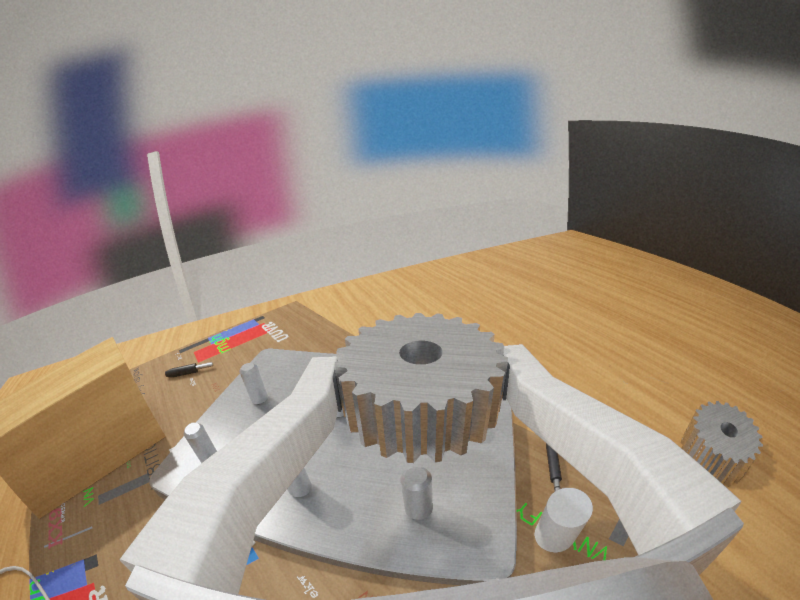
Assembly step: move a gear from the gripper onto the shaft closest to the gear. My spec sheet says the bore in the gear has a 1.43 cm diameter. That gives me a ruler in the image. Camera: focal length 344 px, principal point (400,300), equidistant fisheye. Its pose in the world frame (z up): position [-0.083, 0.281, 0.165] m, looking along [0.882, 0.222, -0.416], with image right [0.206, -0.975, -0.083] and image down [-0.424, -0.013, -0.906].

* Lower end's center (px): (421,402)
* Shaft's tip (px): (415,475)
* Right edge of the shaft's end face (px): (427,474)
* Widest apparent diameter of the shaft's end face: 22 px
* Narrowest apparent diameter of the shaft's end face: 17 px
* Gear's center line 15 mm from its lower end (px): (421,369)
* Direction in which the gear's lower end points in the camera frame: [0.04, 0.91, 0.42]
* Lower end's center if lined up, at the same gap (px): (409,411)
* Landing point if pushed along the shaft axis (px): (425,467)
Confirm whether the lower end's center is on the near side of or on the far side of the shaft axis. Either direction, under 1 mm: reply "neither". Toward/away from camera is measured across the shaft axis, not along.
Far side
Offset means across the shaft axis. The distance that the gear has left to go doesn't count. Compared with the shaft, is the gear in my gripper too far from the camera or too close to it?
It's too far from the camera.
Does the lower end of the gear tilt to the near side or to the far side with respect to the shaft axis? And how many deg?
0.0 degrees
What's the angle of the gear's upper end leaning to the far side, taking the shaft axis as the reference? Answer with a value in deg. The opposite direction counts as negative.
0.0
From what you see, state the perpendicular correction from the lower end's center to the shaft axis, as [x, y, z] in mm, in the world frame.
[-5.1, 3.4, 0.0]
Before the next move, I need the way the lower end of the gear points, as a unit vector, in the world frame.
[-0.01, 0.04, -1.00]
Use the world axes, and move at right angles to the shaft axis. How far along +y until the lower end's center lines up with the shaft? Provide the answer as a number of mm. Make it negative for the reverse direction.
3.4
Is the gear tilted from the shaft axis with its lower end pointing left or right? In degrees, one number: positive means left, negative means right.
2.3
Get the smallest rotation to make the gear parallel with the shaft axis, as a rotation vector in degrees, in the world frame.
[-2, -1, 0]
